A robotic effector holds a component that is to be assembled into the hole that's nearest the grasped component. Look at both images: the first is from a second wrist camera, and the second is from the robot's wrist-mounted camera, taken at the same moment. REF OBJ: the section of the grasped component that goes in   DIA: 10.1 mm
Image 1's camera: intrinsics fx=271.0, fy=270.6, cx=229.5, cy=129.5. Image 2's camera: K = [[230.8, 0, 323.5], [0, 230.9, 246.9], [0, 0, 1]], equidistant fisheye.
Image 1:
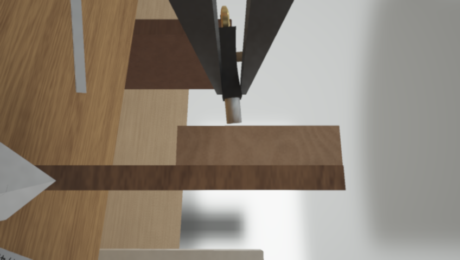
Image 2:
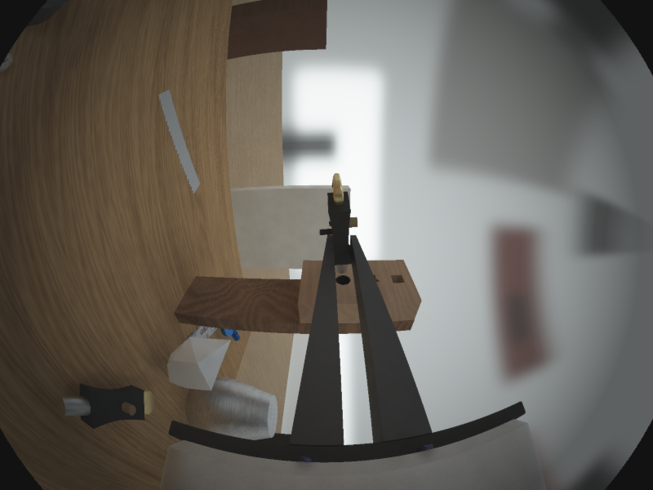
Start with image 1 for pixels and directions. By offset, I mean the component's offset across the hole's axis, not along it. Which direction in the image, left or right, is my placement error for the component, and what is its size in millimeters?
Left, 1 mm
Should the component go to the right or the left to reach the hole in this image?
The right
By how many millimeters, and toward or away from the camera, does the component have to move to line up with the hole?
4 mm toward the camera.
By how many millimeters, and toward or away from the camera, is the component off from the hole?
4 mm away from the camera.
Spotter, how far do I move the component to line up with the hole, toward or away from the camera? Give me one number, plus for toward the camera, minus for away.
+4 mm
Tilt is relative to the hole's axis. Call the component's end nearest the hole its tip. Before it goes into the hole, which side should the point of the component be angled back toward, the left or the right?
It should be angled back toward the left.
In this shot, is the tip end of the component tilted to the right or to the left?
It's tilted to the right.
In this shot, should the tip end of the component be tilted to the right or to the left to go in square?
It should be tilted to the left.
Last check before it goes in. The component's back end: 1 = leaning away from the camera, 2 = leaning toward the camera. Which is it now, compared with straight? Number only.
2
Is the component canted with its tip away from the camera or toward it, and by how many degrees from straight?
Tip away from the camera, 12°
